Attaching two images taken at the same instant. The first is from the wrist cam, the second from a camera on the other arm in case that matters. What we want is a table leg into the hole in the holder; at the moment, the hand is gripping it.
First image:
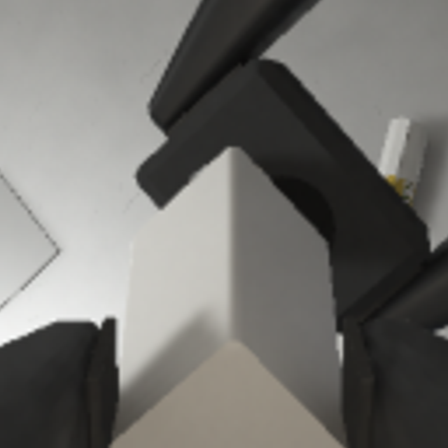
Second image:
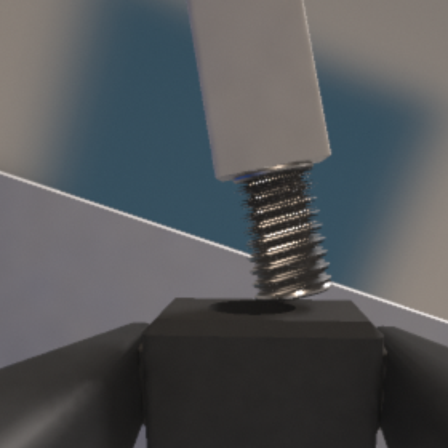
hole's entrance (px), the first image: (281, 230)
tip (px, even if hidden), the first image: (229, 206)
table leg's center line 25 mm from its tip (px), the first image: (229, 246)
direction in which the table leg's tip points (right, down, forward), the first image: [0.04, -0.36, 0.93]
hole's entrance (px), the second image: (251, 307)
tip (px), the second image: (293, 293)
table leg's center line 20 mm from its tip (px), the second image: (275, 190)
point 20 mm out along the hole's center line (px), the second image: (253, 199)
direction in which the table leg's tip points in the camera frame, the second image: [0.19, 0.95, 0.27]
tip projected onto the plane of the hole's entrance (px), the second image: (293, 304)
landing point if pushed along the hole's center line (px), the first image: (231, 205)
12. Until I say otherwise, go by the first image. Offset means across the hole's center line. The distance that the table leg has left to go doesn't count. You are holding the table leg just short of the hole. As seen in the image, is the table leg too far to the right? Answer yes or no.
No
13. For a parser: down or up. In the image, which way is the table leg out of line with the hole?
up
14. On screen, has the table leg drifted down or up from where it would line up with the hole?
Up
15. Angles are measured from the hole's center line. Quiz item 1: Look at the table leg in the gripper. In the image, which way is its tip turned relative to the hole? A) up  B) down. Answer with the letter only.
A
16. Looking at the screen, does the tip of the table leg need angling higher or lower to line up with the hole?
Lower
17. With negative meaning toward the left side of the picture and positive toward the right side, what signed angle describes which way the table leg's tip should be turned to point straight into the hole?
+8°
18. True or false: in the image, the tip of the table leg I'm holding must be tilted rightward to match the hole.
True
